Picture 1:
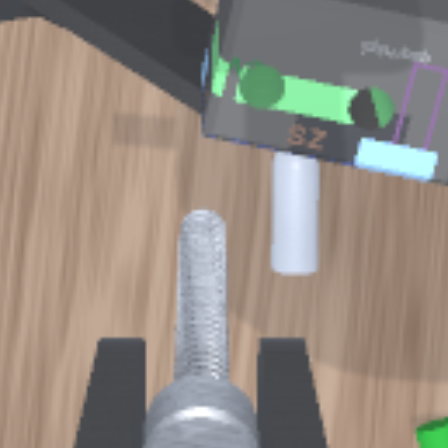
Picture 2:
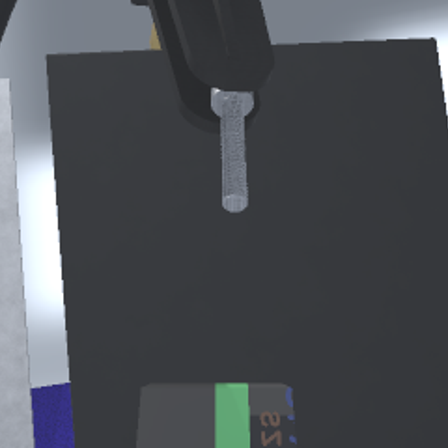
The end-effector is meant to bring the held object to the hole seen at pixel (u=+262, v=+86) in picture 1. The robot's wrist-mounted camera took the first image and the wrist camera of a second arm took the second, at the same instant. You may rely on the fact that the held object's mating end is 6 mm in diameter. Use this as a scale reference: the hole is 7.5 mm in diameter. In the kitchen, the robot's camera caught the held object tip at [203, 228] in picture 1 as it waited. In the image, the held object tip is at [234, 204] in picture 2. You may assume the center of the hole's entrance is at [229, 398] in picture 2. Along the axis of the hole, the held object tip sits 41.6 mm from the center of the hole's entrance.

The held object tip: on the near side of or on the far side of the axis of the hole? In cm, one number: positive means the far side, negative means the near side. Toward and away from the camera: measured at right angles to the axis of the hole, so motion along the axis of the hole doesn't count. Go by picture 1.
-0.1
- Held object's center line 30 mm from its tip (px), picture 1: [201, 387]
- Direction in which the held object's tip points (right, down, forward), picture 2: [0.00, 0.68, -0.73]
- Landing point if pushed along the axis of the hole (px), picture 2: [239, 375]
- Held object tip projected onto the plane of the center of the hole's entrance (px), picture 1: [204, 85]
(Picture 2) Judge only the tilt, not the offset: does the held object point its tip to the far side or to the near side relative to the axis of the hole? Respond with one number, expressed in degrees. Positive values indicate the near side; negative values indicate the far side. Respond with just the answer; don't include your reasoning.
0
